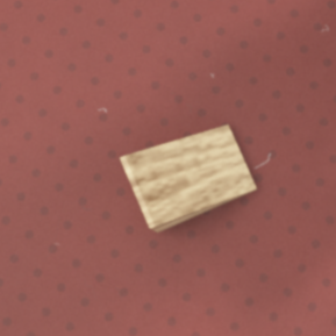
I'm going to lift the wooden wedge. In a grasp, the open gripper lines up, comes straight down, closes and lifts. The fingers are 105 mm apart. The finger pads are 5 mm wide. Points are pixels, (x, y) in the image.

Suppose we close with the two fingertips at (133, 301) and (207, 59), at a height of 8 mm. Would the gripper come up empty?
No.
